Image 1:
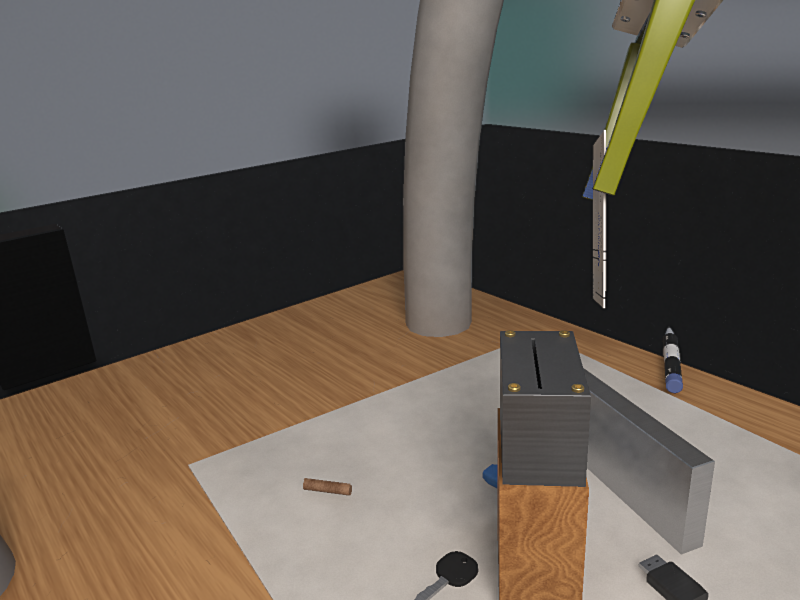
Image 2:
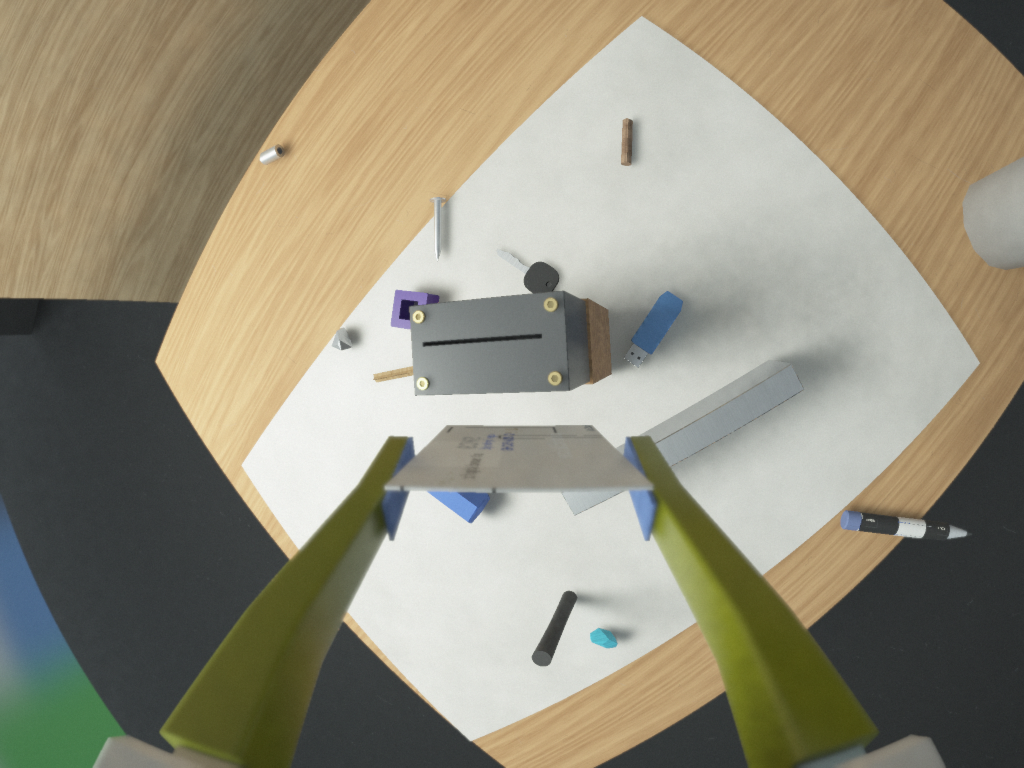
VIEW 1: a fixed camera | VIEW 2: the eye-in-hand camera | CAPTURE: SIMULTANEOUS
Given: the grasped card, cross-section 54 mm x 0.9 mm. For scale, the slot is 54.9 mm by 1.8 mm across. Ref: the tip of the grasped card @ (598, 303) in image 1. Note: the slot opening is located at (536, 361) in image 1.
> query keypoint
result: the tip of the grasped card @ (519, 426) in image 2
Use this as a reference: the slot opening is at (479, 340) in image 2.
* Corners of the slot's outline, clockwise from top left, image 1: (531, 339), (534, 339), (541, 387), (538, 387)
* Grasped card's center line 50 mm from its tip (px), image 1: (598, 207)
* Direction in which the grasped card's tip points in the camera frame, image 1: [0.02, 1.00, 0.09]
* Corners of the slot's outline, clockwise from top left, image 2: (424, 342), (540, 333), (540, 338), (424, 346)
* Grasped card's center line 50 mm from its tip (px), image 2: (519, 453)
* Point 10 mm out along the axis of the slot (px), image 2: (470, 340)
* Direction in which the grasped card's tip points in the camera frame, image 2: [0.00, -0.05, 1.00]
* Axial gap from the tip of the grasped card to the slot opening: 23.2 mm
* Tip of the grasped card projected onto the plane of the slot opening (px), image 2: (536, 417)
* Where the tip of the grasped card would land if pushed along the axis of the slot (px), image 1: (596, 342)
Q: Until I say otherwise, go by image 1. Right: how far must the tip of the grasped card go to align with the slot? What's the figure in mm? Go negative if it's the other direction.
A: -30.3
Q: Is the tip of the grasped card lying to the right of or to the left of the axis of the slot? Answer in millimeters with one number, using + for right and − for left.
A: 30.3
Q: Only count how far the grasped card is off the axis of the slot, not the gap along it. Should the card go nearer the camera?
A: Yes
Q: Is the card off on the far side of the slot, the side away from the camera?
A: Yes
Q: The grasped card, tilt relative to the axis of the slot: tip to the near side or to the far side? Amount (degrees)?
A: Near side, 17°
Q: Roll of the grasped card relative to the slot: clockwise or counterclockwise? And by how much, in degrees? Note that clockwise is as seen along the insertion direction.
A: Clockwise, 3°
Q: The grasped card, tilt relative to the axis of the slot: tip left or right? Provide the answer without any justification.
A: Right
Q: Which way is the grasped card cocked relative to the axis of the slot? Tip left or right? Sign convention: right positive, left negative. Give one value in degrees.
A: 2
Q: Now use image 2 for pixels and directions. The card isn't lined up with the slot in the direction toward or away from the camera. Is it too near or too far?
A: Too near
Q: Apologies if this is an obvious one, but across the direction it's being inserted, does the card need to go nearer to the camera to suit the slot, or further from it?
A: further
